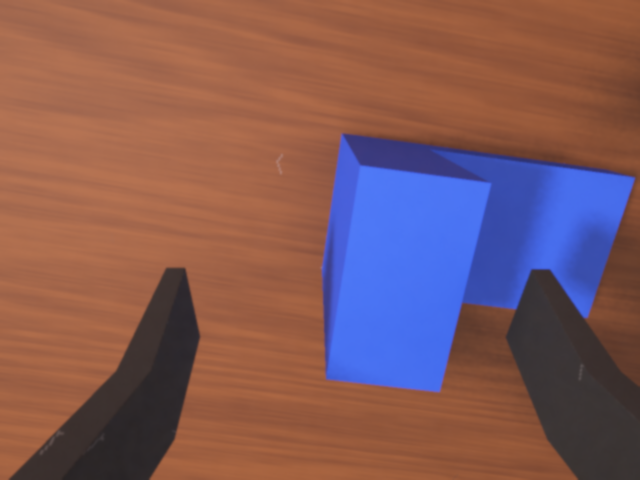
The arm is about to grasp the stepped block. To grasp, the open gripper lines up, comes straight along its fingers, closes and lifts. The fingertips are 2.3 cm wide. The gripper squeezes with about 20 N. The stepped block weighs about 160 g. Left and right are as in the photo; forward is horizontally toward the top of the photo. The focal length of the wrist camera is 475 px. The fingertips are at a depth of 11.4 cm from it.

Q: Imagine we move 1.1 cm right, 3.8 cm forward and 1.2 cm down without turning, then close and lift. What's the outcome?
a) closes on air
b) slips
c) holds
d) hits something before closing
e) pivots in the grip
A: c

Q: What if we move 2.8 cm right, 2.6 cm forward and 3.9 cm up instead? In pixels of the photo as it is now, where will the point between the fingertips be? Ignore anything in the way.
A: [571, 257]

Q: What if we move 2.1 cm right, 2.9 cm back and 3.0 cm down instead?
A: [410, 346]
